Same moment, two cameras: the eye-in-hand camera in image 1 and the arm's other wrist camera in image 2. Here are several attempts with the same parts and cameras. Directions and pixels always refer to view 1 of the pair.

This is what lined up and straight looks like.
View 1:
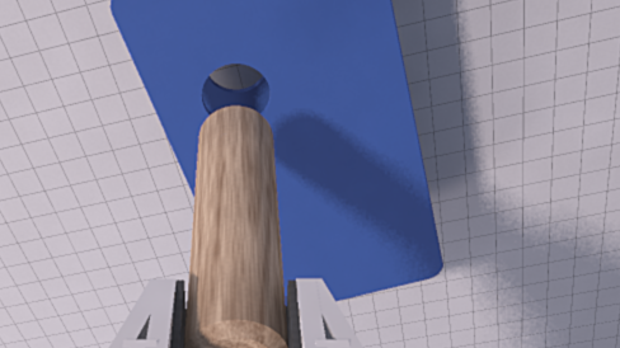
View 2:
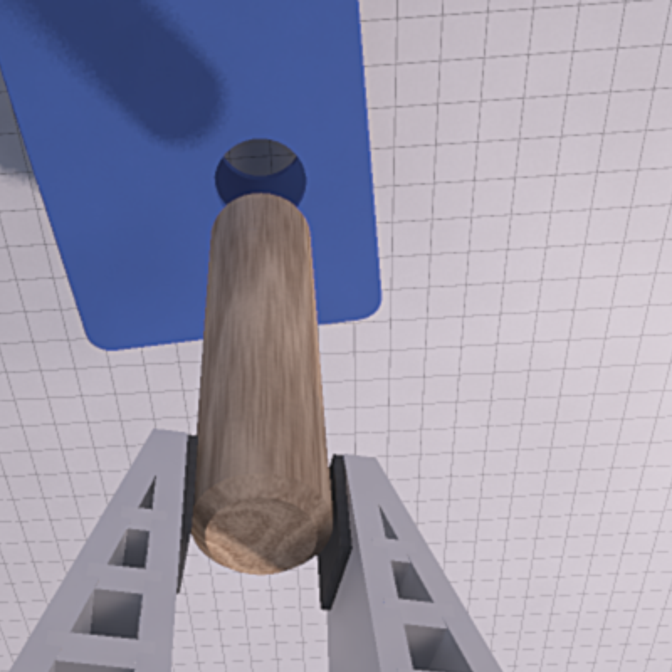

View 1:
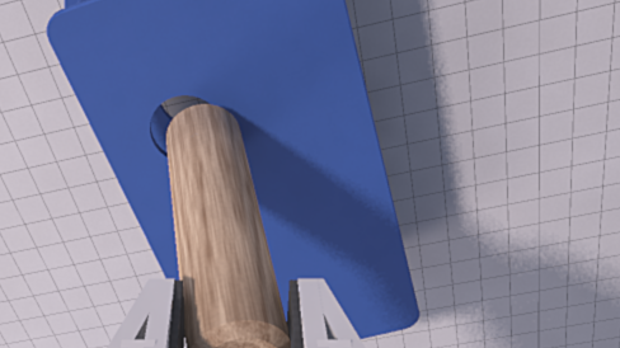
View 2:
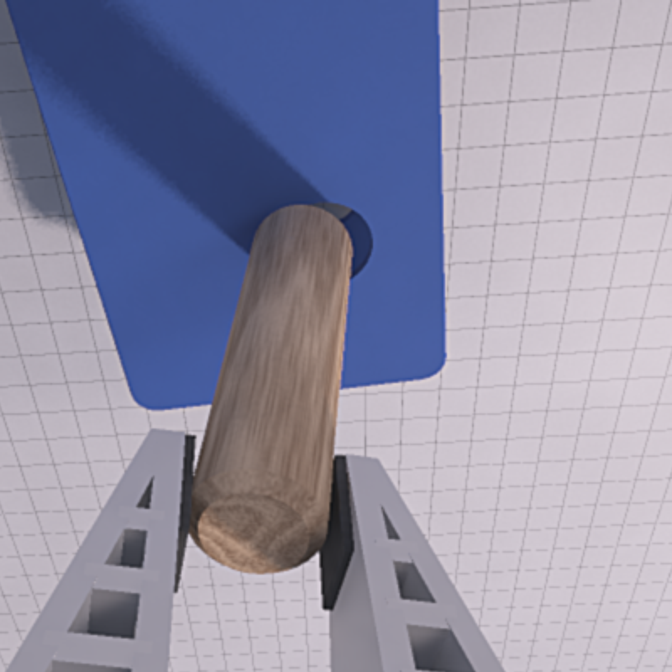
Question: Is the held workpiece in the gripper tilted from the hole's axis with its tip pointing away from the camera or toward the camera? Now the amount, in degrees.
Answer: Toward, 2.4°
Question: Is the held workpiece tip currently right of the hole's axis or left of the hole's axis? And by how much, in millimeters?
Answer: Right, 3.8 mm
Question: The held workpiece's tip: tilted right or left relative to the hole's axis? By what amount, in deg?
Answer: Left, 8.2°
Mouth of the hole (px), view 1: (187, 130)
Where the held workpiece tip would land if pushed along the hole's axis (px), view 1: (203, 131)
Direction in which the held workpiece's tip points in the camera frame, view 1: [-0.12, -0.67, 0.73]
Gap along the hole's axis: 1.1 mm
